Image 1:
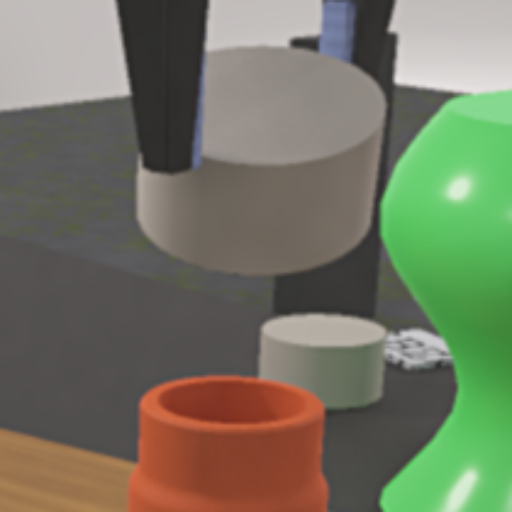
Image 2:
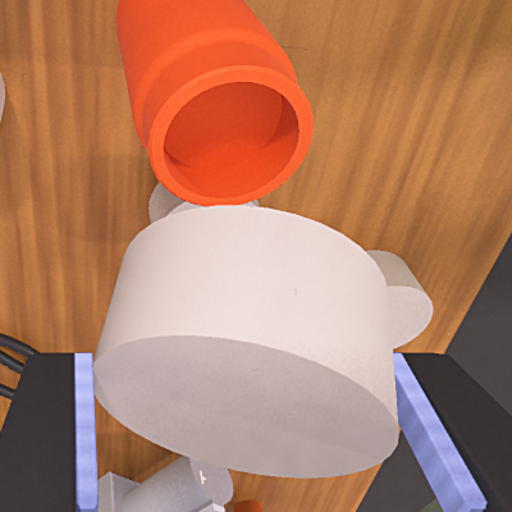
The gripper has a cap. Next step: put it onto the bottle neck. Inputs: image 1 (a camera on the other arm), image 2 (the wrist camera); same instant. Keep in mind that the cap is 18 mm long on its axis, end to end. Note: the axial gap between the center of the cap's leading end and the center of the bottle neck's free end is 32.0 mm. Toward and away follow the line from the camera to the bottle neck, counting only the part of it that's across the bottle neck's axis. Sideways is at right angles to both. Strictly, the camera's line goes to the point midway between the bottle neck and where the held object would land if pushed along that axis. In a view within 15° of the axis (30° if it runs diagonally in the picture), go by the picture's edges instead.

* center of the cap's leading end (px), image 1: (252, 211)
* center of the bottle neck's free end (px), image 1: (231, 401)
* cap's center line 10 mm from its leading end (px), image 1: (257, 153)
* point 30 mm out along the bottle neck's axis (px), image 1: (241, 216)
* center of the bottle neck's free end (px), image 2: (230, 143)
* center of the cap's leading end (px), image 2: (245, 290)
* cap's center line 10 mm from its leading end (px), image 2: (238, 353)
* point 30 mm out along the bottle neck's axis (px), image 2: (279, 255)
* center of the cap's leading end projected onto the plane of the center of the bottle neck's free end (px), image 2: (202, 166)
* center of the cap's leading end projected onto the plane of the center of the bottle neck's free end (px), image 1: (241, 413)
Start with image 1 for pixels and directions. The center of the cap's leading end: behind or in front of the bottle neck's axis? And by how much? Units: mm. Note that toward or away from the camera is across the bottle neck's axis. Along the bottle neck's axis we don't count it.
in front, 6.2 mm
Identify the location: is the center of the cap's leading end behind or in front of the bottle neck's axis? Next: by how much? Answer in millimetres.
in front, 6.2 mm
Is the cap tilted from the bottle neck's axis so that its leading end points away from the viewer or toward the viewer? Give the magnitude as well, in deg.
away, 21 deg
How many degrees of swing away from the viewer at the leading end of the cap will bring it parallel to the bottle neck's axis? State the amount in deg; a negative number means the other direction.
-21
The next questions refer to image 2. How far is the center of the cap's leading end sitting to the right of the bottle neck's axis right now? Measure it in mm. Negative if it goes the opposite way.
-5.9
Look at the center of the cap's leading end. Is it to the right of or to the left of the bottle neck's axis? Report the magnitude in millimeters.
left, 5.9 mm
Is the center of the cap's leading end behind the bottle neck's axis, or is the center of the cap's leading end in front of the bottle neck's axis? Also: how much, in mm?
behind, 2.3 mm
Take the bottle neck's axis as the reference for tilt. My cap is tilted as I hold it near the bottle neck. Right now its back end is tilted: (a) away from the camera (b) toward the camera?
a
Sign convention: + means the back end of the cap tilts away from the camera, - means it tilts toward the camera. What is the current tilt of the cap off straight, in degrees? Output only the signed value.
+4
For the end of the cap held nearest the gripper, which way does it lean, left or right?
left
